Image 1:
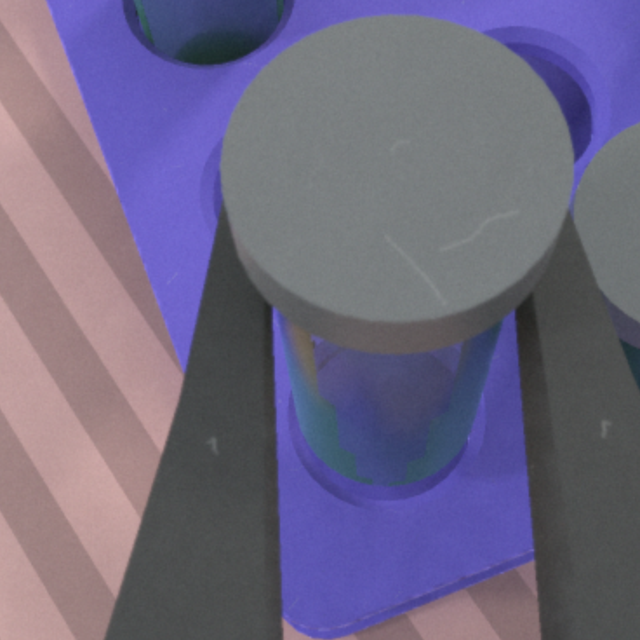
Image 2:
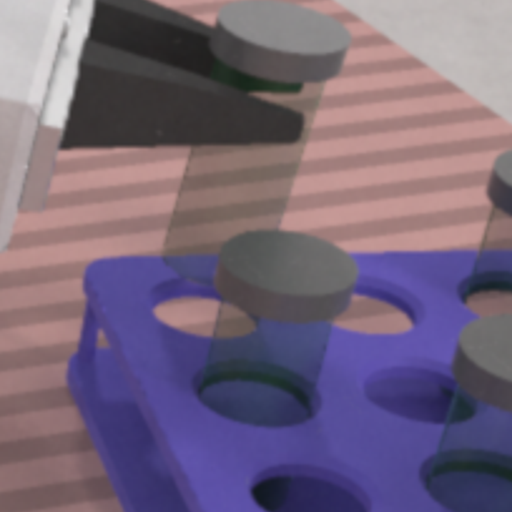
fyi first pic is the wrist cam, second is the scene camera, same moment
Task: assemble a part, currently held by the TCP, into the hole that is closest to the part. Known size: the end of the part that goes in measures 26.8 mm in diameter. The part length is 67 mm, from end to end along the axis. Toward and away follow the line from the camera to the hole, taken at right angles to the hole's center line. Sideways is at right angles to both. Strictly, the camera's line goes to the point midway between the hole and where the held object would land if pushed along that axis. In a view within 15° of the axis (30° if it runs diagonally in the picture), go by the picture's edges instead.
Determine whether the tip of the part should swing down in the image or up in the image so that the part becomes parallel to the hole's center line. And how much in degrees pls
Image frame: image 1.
3.9° up
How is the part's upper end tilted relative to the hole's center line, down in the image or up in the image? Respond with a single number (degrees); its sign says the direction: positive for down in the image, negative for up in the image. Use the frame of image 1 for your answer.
-3.9
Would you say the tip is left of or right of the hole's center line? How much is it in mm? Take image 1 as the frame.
0.6 mm left
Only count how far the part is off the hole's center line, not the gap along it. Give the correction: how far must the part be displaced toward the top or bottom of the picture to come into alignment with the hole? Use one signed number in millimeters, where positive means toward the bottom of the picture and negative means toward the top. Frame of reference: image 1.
-1.2 mm
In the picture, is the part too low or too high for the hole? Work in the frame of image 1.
It's too low in the picture.
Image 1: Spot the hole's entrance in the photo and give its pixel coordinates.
(386, 412)
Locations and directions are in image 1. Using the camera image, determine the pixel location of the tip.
(385, 400)
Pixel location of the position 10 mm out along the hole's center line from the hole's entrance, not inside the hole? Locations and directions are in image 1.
(388, 396)
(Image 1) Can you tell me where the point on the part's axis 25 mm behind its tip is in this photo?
(388, 336)
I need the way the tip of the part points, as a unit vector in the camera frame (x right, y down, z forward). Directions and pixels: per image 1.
[0.05, 0.35, 0.93]
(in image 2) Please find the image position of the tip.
(211, 265)
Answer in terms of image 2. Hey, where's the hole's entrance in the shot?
(207, 306)
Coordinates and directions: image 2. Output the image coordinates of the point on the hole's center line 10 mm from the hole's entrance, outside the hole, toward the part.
(214, 273)
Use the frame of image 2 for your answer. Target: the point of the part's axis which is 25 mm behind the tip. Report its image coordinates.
(237, 180)
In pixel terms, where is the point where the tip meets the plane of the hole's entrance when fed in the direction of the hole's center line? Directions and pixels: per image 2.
(203, 304)
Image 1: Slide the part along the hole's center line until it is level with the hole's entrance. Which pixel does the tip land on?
(383, 419)
